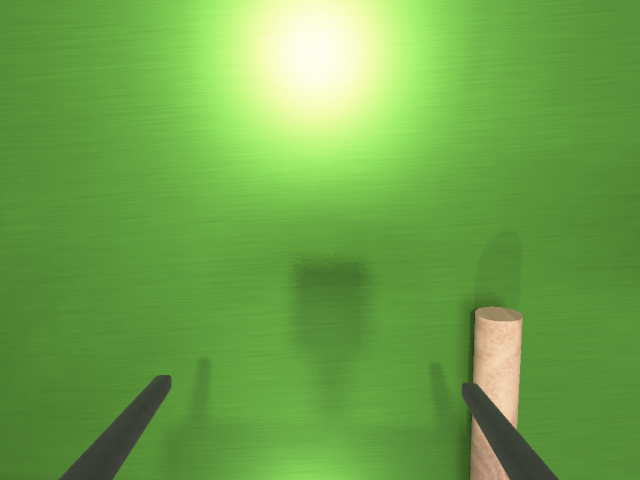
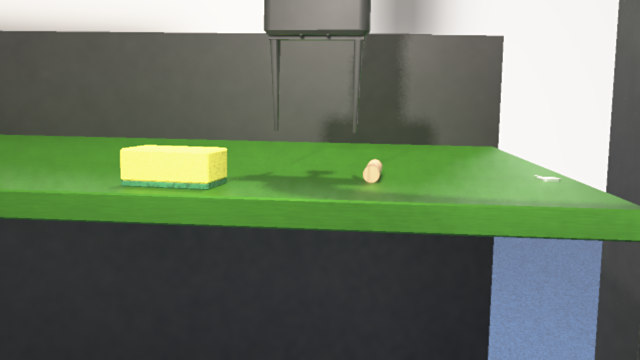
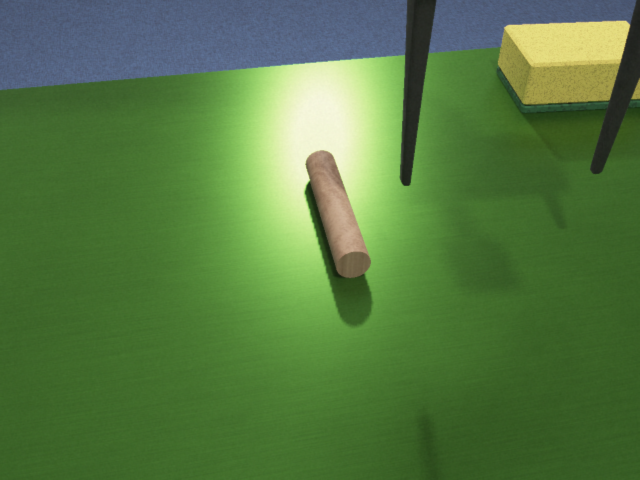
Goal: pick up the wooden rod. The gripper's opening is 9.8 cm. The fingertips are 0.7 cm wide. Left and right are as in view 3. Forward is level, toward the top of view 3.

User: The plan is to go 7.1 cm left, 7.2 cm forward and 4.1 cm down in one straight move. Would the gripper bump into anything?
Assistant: No
